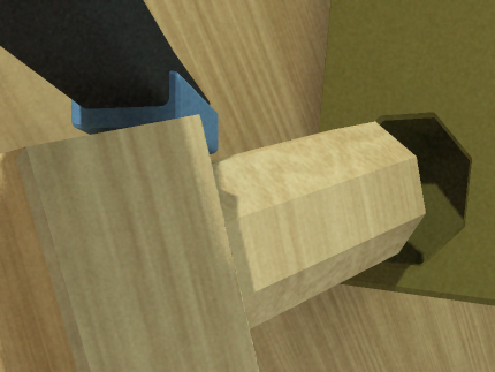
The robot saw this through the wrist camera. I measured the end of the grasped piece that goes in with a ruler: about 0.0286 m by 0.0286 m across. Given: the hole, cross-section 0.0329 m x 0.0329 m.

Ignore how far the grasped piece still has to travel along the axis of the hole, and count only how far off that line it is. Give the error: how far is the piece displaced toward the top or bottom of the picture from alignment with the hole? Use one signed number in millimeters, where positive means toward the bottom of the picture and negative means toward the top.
+1.4 mm
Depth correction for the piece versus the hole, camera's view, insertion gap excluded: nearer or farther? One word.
nearer
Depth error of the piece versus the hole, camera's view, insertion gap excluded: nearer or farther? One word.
farther
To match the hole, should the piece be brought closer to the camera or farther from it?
Closer
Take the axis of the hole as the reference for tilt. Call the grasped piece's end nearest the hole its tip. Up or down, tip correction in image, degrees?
Down 18°
